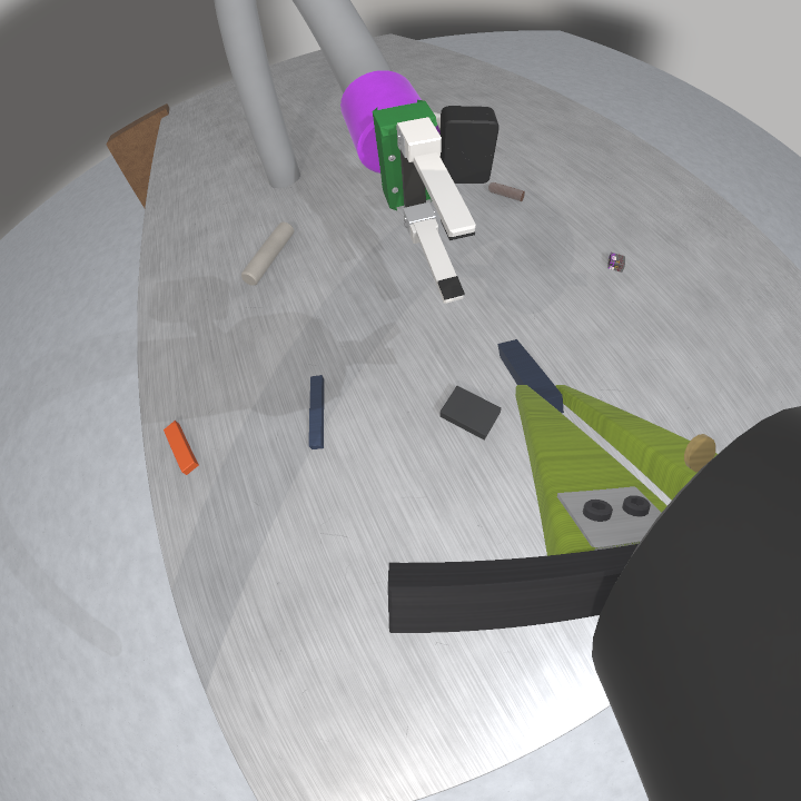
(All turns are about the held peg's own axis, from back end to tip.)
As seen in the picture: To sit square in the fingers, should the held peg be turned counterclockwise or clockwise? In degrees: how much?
15.2° clockwise
